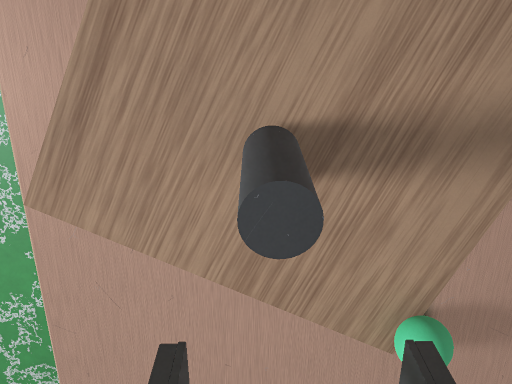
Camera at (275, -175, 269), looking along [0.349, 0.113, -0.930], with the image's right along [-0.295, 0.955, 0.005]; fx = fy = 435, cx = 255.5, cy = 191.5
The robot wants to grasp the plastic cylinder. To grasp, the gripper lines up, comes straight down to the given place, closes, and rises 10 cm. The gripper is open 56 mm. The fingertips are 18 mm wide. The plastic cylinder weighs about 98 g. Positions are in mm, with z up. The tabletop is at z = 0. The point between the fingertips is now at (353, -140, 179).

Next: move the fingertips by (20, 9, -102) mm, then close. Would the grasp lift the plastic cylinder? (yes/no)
no
